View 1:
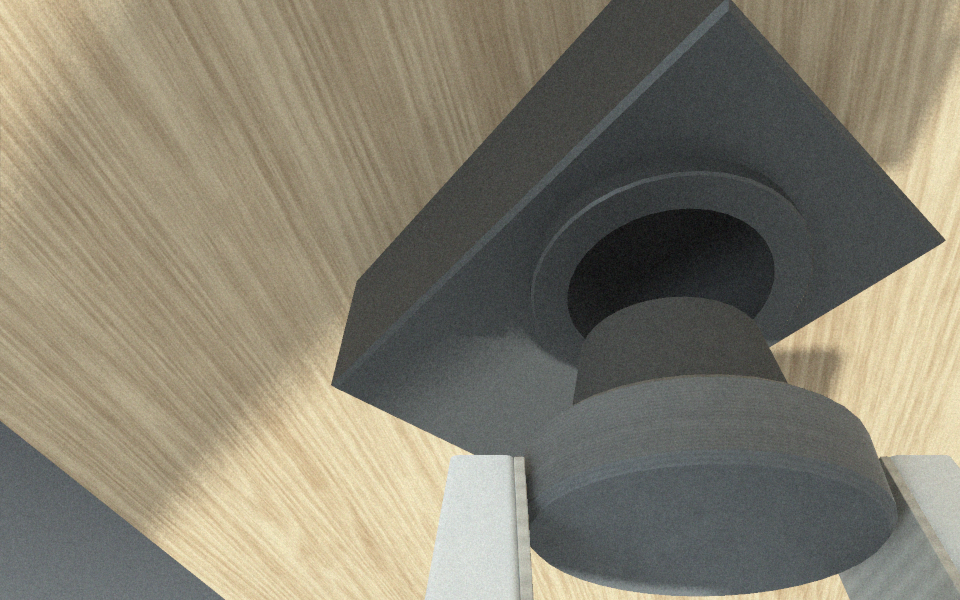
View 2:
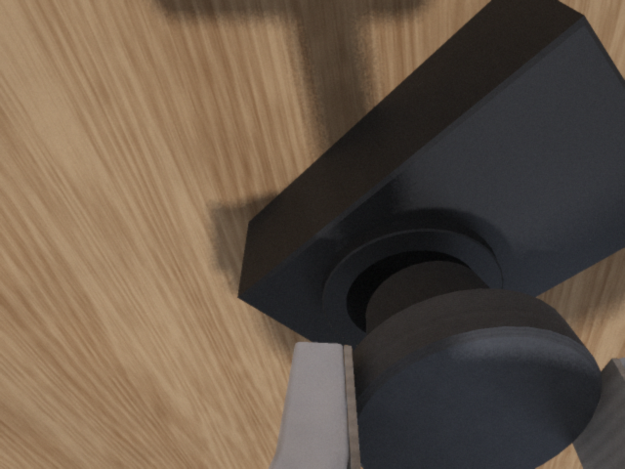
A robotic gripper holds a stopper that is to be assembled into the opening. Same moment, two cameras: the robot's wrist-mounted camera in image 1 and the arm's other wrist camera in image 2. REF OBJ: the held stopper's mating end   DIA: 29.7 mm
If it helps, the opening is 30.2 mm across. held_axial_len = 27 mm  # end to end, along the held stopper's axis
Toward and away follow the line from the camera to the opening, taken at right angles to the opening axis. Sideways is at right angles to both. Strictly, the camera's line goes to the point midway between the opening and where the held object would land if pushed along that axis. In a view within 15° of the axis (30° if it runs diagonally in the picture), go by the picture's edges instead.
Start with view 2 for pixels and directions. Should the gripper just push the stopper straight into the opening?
No. Tilt the stopper's rear end 6° left and 5° away from the camera, pivoting on its leading end. Move the stopper 2 mm left and 5 mm away from the camera. Then push it straight in.
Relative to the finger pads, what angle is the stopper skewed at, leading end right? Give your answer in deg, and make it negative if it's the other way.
-4
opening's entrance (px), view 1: (668, 293)
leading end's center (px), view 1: (669, 355)
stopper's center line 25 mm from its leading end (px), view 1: (695, 523)
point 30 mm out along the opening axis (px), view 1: (724, 467)
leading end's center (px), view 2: (426, 310)
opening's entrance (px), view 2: (411, 300)
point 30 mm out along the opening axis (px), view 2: (442, 423)
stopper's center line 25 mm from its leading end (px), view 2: (470, 413)
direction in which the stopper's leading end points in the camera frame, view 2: [-0.09, -0.54, 0.84]
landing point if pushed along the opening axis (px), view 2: (419, 284)
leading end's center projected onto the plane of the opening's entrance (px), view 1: (658, 318)
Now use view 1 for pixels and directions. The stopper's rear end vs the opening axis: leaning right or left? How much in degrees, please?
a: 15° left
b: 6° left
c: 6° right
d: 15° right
b
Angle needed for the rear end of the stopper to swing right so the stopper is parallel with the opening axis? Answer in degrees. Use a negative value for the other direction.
6
